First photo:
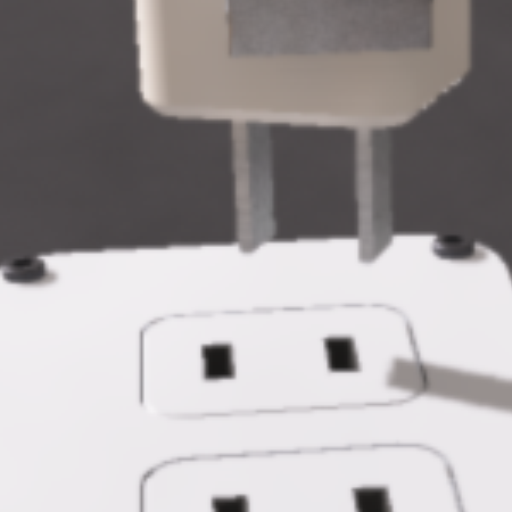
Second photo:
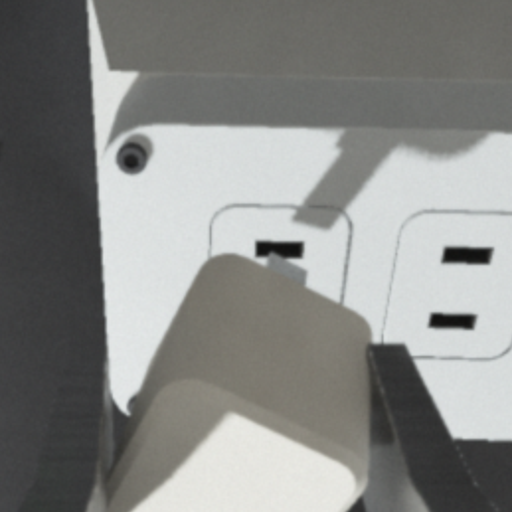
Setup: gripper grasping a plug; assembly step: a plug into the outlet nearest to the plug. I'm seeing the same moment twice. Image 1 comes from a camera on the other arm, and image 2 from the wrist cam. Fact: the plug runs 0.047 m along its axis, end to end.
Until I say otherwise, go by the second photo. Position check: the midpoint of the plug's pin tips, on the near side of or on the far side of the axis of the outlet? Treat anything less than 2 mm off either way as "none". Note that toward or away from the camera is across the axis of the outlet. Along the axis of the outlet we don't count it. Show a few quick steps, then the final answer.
The second photo: tip at (268, 295), outlet at (276, 283)
The first photo: tip at (315, 251), outlet at (280, 357)
Let g be the gap along the axis, d the offset away from the second photo's camera, and s the offset to the right in the second photo
s ≈ -1.5 mm
In the second photo it looks 1.8 mm out along the axis: 0.51 g + 0.86 d + 0.01 s = 1.8
In the first photo it looks 10.6 mm out along the axis: 0.89 g - 0.07 d - 0.46 s = 10.6
Solving: g = 10.8 mm, d = -4.3 mm
So: near side
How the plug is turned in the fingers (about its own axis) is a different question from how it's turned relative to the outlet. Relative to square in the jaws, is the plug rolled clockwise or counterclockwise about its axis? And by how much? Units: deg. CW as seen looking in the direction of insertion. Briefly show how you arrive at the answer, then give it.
Across its tip, its midline runs from (250, 286) to (286, 304)
Square in the fingers, that would run from (248, 293) to (288, 297)
So it's rolled about 23° clockwise
So: 23° clockwise
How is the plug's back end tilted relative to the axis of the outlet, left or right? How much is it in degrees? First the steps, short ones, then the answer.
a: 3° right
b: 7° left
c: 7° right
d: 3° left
Tip at (268, 295)
30 mm back along its center line: (243, 412)
If it were straight, that would be at (272, 416)
The difference has a component of 28.7 px left
At about 7.66 px/mm, that's 28.7 / 7.66 = 3.7 mm
Its back end leans asin(3.7 / 30) = 7° that way, so its tip points right
So: b
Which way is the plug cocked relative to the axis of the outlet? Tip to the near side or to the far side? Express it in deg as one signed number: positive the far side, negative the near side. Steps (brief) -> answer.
If it were straight, the plug would be seen about 31° from end-on
It's seen about 31° from end-on
Its back end leans 31 - 31 = 0°
So: 0
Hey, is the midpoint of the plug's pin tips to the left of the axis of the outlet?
yes
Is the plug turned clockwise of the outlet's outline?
Yes.
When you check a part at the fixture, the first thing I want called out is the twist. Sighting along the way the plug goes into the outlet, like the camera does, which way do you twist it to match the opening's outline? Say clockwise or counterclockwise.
counterclockwise
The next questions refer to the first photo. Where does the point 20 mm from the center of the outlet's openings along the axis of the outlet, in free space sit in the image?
(272, 174)
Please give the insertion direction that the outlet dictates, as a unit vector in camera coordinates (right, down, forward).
[0.00, 0.85, 0.52]
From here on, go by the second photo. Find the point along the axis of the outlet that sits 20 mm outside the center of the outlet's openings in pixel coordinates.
(280, 351)
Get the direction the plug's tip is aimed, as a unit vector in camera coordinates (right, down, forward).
[0.18, -0.61, 0.77]
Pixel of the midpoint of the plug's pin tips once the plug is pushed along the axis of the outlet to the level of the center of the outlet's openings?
(267, 261)
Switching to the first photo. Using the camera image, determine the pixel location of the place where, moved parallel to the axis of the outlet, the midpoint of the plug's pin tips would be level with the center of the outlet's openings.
(318, 346)
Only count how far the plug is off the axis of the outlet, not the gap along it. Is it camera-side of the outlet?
No.
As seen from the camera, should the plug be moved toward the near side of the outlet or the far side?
near
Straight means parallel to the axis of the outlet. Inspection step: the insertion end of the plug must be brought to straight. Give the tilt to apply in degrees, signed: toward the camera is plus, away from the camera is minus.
-7°
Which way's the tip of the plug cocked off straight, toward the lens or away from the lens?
Toward
